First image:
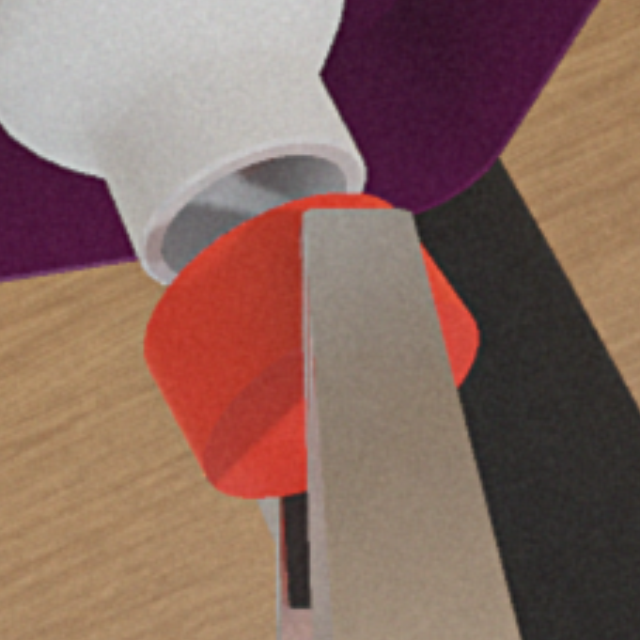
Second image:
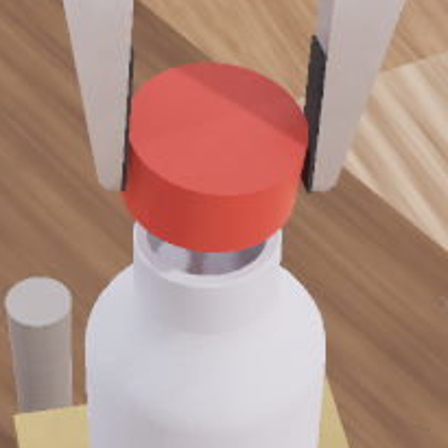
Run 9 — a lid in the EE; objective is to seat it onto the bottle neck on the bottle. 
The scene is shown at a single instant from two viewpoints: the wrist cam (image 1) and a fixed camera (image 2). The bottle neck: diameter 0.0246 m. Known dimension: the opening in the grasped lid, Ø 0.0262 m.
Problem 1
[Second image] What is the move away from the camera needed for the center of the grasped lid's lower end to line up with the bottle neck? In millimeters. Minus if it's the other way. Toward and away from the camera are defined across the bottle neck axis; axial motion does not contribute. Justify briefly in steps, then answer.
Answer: The second image: leading end at [206, 186], bottle neck at [207, 231]
The first image: leading end at [275, 297], bottle neck at [254, 220]
Let g be the gap along the axis, d the offset away from the second image's camera, and s the offset to the right in the second image
s ≈ -0.3 mm
In the second image it looks 7.3 mm out along the axis: 0.7 g + 0.71 d = 7.3
In the first image it looks 7.7 mm out along the axis: 0.86 g - 0.21 d - 0.46 s = 7.7
Solving: g = 9.1 mm, d = 1.3 mm
=> -1.3

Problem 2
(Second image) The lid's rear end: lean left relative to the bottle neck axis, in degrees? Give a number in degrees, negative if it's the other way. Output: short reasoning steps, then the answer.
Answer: Leading end at [206, 186]
10 mm back along its center line: [214, 144]
If it were straight, that would be at [207, 141]
The difference has a component of 6.7 px right
At about 6.33 px/mm, that's 6.7 / 6.33 = 1.1 mm
Its rear end leans asin(1.1 / 10) = 6° that way, so its leading end points left
=> -6

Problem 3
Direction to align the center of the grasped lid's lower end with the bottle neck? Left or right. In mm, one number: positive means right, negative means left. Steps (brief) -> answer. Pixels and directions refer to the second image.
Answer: Leading end at [206, 186], bottle neck at [207, 231]
Gap along the axis ≈ 9.1 mm
Pushed straight on, it lands at [205, 226]
Its miss has a component of 1.7 px left
Scale that way ≈ 6.06 px/mm
Offset = 1.7 / 6.06 = 0.3 mm
=> 0.3

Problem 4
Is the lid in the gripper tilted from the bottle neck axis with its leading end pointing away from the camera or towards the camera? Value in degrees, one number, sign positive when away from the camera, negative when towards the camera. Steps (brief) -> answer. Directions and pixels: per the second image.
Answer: Leading end at [206, 186]
10 mm back along its center line: [214, 144]
If it were straight, that would be at [207, 141]
The difference has a component of 2.6 px towards the camera
At about 4.31 px/mm, that's 2.6 / 4.31 = 0.6 mm
Its rear end leans asin(0.6 / 10) = 3° that way, so its leading end points away from the camera
=> 3
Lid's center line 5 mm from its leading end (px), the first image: [299, 335]
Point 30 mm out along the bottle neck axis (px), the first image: [374, 476]
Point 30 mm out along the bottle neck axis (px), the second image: [210, 94]
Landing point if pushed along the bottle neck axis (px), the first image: [242, 224]
